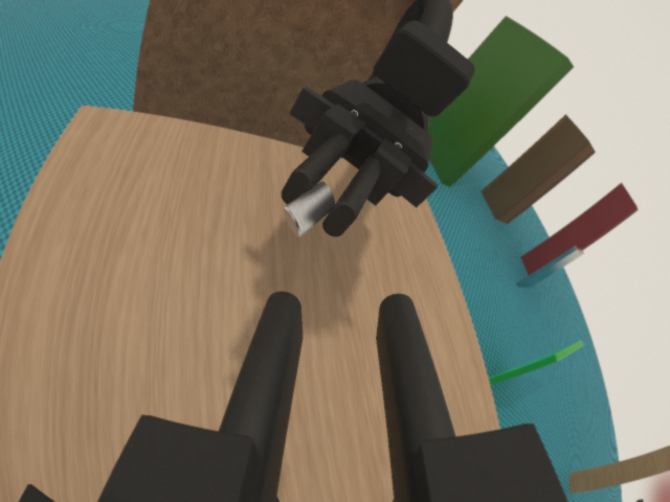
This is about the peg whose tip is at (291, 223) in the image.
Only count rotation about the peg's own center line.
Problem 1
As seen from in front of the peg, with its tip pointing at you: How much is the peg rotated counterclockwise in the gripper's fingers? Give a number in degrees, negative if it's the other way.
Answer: -30
